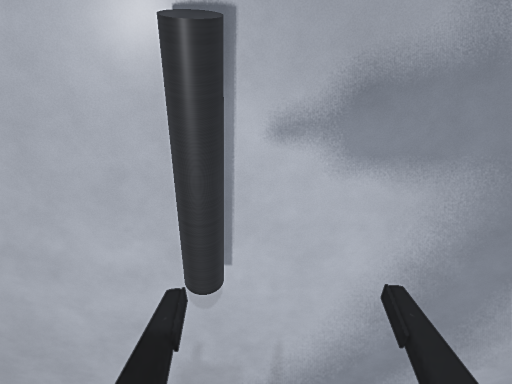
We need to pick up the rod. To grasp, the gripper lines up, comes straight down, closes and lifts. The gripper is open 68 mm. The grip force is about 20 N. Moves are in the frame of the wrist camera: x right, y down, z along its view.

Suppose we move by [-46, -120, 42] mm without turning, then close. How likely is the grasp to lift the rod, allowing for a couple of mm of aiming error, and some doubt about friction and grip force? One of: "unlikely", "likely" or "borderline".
likely

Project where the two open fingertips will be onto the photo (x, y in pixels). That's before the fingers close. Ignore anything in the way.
[107, 13] and [251, 11]

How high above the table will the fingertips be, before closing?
11 mm

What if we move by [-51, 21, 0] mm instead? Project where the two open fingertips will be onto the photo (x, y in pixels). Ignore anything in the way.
[39, 355] and [235, 352]

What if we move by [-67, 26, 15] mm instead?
[23, 348] and [198, 345]

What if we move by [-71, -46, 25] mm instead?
[31, 166] and [192, 164]

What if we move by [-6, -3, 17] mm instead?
[180, 273] and [350, 271]

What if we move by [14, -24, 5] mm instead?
[228, 224] and [415, 221]

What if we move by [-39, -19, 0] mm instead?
[74, 239] and [270, 236]

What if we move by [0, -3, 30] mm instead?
[201, 264] and [356, 262]

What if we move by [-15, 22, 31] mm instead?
[167, 323] and [322, 321]
